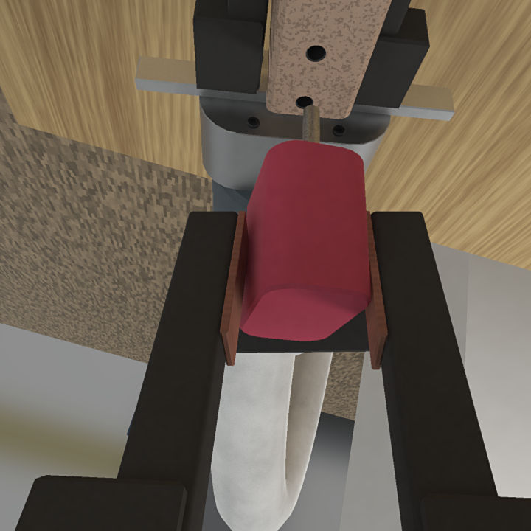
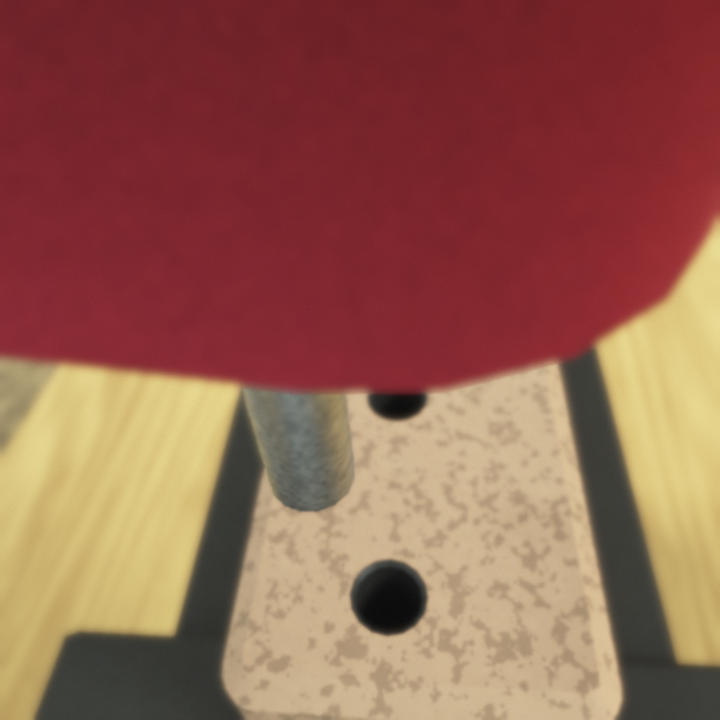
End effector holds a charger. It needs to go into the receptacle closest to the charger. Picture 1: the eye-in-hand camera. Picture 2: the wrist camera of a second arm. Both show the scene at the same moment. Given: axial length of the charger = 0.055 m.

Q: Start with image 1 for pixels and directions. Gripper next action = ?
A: Twist the charger 7 degrees anticlockwise, as seen from its rear end. Move the charger 2.4 mm to the right and 1.7 mm toward the viewer. Then guide it straight in.
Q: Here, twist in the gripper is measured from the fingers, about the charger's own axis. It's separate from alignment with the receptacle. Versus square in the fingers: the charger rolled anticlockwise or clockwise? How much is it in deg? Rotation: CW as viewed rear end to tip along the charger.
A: 16 degrees clockwise
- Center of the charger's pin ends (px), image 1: [301, 132]
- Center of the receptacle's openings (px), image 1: [309, 79]
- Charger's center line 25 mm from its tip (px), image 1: [300, 208]
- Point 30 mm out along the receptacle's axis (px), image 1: [309, 162]
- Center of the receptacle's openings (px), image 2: [393, 484]
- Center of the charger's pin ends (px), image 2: [351, 347]
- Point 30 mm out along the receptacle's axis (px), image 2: [380, 154]
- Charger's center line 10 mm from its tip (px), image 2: [337, 206]
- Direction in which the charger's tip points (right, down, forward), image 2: [0.06, 0.70, 0.72]
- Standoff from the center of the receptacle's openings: 18.4 mm
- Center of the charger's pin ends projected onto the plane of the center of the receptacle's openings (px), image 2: [367, 505]
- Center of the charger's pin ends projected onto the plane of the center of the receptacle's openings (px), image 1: [301, 84]
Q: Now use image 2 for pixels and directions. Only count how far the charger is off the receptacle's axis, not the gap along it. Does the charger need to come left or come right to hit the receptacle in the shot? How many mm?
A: Right, 2.3 mm
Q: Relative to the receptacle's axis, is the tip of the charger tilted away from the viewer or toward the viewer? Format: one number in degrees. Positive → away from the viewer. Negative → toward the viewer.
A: 0
